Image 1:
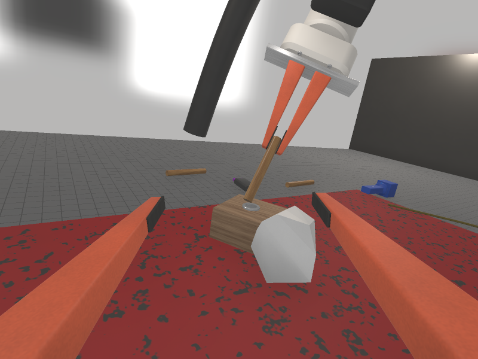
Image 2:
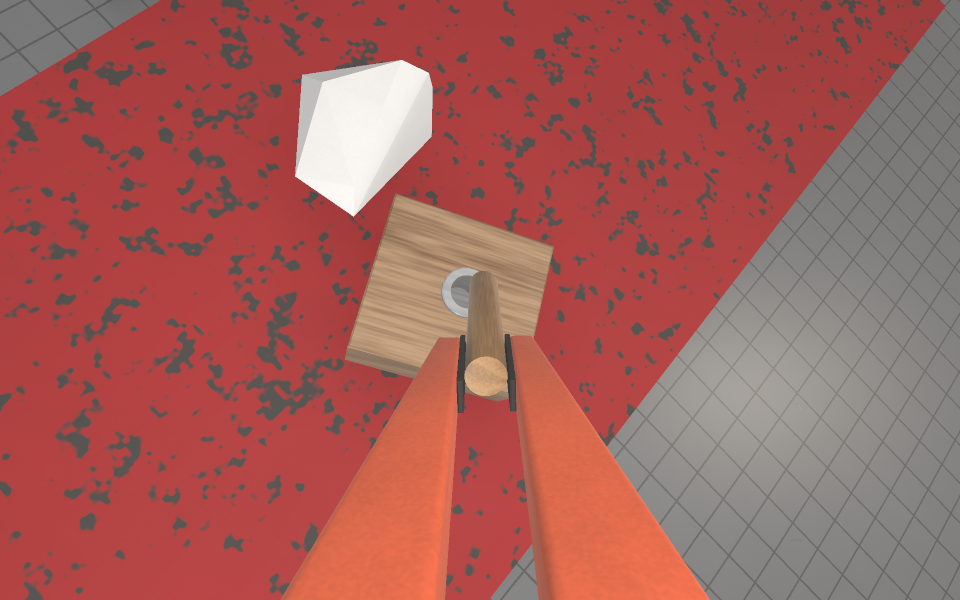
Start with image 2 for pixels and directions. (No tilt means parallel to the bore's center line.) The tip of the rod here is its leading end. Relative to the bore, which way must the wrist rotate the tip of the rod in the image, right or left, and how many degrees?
Left, 12 degrees
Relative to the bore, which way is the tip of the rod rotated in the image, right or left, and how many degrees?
Right, 12 degrees
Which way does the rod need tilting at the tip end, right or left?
Left
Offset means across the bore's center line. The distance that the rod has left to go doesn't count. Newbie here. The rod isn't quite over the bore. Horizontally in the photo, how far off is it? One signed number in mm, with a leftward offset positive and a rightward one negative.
-4.3 mm
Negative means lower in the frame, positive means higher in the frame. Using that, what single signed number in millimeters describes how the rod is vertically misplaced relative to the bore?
+1.6 mm
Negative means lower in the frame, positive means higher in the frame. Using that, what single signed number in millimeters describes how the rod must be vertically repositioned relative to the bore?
-1.6 mm
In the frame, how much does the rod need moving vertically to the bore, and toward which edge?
1.6 mm, toward the bottom edge
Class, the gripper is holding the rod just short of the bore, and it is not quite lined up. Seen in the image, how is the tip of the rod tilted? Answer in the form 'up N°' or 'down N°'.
up 31°
